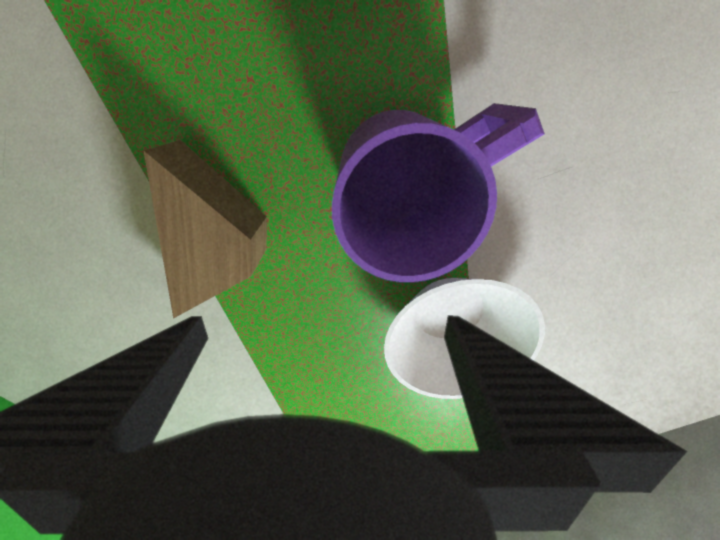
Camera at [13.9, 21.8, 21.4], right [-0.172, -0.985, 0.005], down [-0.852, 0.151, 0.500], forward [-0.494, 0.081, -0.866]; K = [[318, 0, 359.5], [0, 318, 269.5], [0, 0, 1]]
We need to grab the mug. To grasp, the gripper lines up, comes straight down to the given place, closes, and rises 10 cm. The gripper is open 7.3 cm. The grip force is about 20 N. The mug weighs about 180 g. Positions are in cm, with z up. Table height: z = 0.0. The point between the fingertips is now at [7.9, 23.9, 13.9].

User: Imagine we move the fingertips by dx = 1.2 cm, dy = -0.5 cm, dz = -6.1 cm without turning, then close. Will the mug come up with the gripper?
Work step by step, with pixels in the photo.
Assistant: Open fingertips: [261, 216] and [424, 215]
Their height above the table: 7.9 cm
Way in: clear.
The fingers overlap it by 0.3 cm from their tips.
Width at the pads: 0.3 cm
Once gripped, the pads press on it head-on.
Weight: about 180 g
Center of mass: [410, 178], 4.0 cm horizontally from the middle of where it's gripped
The pads can hold that.
Answer: Yes.
